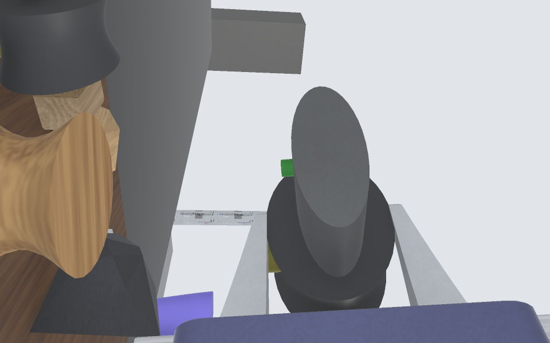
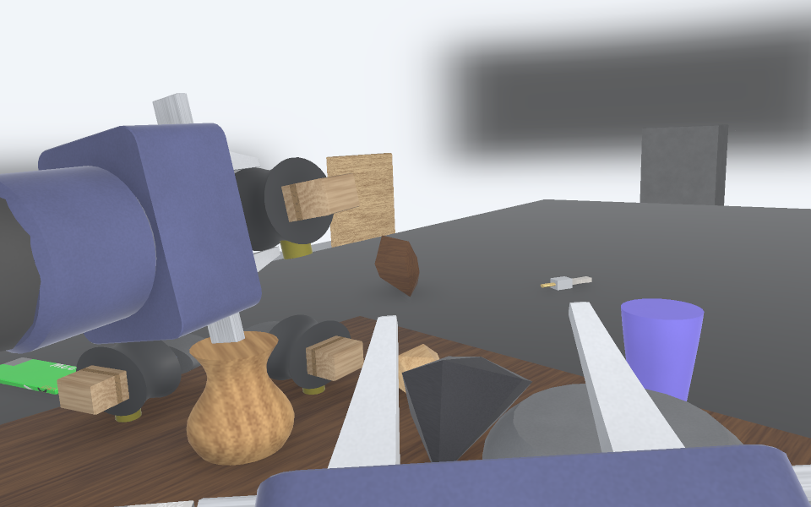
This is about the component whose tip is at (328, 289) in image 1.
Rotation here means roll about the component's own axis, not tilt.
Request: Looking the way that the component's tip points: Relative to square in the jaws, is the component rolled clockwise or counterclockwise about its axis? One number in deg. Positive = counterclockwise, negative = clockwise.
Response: 0
